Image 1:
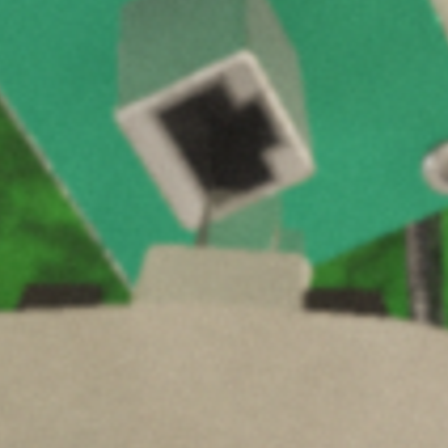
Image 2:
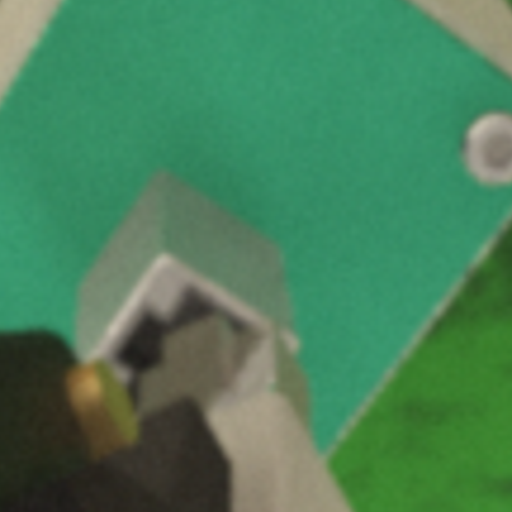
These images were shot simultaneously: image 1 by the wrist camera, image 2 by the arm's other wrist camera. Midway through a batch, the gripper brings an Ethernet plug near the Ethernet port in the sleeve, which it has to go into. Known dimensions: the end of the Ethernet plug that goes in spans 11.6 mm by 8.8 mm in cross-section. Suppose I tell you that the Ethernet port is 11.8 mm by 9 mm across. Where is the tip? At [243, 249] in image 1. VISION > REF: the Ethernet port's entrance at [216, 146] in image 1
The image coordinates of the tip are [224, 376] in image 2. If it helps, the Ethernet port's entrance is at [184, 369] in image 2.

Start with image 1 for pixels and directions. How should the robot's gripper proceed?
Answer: Swing the Ethernet plug's rear end 7.6° right and 7.4° away from the camera, pivoting on its tip. Twist it 28.4° counterclockwise, as seen from its rear end. Move the Ethernet plug 1.8 mm left and 4.6 mm towards the camera. Then push it straight in.

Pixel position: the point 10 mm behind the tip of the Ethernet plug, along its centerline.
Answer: [232, 300]

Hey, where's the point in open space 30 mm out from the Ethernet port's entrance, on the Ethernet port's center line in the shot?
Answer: [228, 333]

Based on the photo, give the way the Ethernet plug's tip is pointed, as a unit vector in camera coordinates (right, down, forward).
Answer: [0.10, -0.54, 0.84]

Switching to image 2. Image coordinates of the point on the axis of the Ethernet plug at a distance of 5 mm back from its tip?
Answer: [224, 412]

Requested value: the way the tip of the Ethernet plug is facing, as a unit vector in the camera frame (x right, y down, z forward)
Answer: [-0.01, -0.68, 0.73]

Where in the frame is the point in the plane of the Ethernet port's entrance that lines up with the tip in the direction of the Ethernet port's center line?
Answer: [219, 324]

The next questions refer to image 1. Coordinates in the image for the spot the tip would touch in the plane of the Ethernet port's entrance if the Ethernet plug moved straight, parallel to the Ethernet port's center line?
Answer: [238, 187]

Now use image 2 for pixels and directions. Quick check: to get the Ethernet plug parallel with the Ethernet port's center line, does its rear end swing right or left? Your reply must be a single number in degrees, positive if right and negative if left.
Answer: 2.9

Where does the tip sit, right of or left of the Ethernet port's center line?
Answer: Right

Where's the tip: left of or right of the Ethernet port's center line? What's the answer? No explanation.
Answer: Right
